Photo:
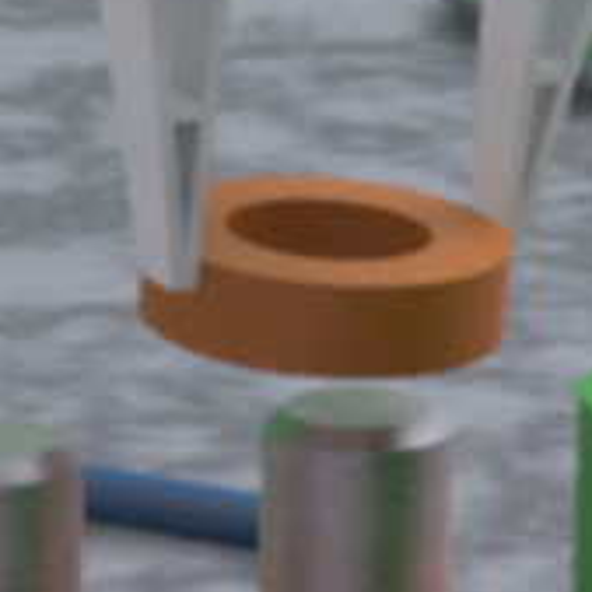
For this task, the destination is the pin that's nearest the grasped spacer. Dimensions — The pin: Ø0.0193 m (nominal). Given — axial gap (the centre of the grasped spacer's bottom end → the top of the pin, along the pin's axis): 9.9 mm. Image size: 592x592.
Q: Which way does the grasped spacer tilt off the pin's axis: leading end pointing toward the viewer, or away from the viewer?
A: Away

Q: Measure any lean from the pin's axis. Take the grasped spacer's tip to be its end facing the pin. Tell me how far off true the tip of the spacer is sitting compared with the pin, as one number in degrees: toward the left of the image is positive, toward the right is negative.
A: 4°

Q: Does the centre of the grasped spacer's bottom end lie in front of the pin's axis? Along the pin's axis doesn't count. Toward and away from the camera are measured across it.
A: Yes

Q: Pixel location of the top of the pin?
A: [357, 406]

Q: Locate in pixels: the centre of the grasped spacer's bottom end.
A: [320, 322]

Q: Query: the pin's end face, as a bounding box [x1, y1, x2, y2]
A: [281, 386, 434, 427]

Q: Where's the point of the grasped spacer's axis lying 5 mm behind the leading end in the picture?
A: [325, 274]

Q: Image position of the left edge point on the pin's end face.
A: [281, 405]

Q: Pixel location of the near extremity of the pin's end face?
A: [357, 427]

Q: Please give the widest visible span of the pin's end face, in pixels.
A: 153 px

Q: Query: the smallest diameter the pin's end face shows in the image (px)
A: 41 px

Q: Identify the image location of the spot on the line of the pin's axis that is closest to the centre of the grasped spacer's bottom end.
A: [359, 310]

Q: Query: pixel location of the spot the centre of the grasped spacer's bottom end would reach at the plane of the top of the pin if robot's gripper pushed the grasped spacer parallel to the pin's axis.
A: [319, 418]
